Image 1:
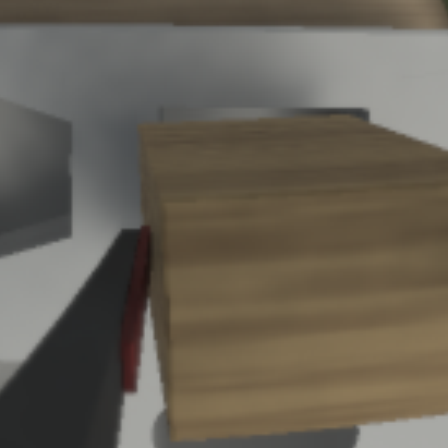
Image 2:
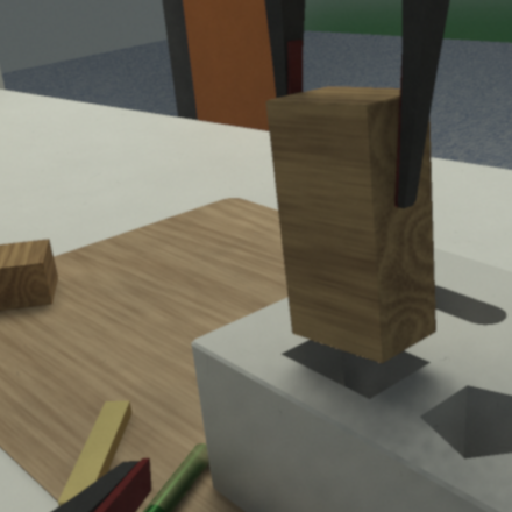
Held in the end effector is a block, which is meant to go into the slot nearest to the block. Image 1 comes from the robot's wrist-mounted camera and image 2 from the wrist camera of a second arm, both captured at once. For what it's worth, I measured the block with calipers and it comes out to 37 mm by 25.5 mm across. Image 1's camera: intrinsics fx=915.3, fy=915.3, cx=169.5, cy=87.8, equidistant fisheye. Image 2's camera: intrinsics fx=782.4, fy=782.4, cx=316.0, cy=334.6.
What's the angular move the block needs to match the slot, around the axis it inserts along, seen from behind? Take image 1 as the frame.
2.6 degrees clockwise

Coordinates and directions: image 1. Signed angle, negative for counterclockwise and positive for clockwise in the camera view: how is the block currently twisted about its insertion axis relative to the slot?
-2.6°

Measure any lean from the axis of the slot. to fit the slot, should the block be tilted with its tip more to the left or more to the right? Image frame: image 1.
right

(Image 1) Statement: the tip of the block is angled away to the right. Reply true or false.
false

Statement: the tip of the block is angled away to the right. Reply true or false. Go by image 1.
false

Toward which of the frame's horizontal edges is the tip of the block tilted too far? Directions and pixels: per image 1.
Toward the top edge

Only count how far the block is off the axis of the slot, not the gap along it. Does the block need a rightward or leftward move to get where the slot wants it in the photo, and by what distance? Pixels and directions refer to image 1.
Rightward, 4.0 mm
